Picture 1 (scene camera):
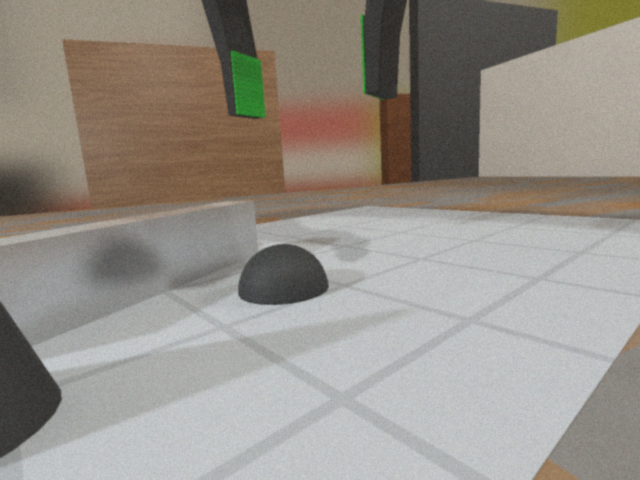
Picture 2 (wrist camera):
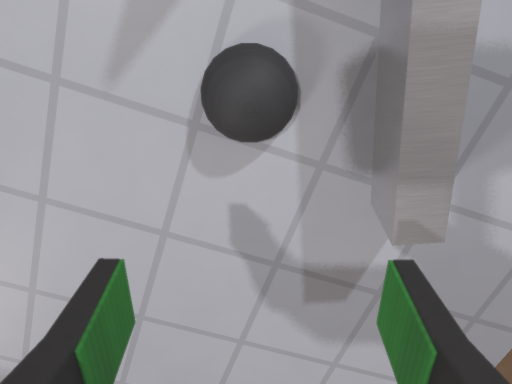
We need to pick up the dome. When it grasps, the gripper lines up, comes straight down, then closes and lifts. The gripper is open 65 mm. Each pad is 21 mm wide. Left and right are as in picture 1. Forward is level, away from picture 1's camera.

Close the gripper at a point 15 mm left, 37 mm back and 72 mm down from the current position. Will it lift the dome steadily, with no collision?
Yes
